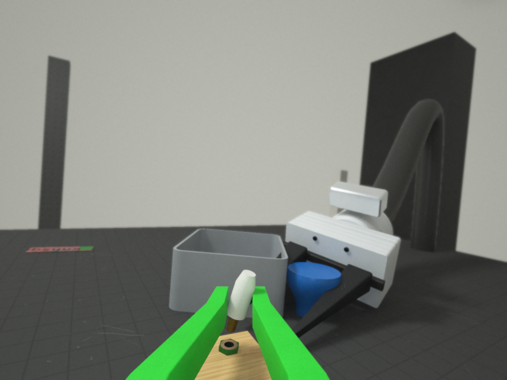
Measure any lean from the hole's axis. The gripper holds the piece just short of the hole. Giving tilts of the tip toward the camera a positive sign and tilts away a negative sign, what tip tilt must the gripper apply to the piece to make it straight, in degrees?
+5°

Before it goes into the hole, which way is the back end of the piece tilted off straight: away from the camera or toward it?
The back end is tilted 5° toward the camera.

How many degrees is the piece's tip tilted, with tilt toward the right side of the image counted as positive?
-13°

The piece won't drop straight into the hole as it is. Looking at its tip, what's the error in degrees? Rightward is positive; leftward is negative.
-13°
